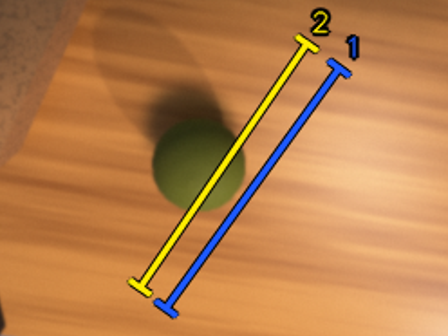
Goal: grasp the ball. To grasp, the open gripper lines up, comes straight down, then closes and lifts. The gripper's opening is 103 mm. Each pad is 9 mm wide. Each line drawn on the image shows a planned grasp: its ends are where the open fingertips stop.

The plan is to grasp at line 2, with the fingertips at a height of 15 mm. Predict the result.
It's held firmly, and lifts cleanly.
